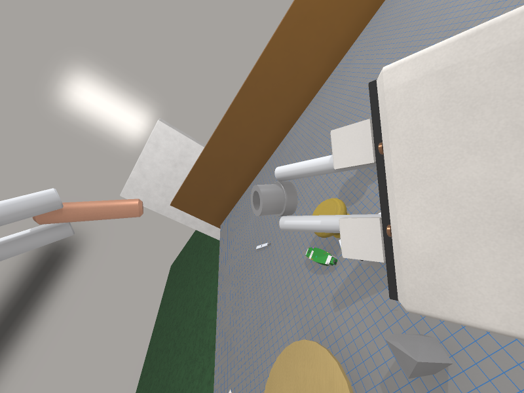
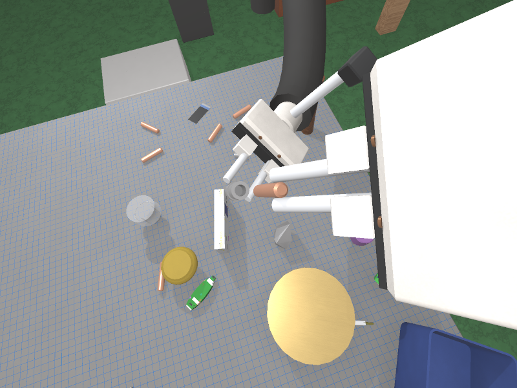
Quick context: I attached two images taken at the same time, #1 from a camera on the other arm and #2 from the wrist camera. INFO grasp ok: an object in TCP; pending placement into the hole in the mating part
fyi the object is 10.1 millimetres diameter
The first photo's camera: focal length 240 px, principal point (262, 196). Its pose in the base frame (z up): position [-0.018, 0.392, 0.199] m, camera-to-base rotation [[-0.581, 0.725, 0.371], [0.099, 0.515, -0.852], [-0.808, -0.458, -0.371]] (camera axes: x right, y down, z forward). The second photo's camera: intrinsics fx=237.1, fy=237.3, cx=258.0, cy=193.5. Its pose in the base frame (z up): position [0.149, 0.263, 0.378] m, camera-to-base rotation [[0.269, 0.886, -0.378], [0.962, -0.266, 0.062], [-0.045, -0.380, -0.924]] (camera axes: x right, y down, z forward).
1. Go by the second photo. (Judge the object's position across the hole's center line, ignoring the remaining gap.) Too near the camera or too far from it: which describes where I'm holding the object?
Too near the camera.
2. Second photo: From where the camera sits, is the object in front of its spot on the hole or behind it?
in front
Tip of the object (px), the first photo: (142, 207)
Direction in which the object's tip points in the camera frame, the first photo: [0.93, -0.05, 0.37]
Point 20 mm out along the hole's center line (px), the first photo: (225, 202)
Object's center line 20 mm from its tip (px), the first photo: (100, 210)
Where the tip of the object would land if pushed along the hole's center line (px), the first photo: (254, 199)
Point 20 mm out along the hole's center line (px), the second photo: (245, 189)
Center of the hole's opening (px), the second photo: (240, 190)
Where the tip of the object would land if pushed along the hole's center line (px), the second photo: (237, 192)
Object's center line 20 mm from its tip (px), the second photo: (267, 190)
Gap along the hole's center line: 66.0 mm
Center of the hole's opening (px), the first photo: (256, 200)
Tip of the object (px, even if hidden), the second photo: (258, 191)
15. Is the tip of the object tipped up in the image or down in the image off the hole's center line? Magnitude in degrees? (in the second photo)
0°
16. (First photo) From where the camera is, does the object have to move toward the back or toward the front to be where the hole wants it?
front
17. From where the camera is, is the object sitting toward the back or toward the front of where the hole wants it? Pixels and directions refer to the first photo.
back
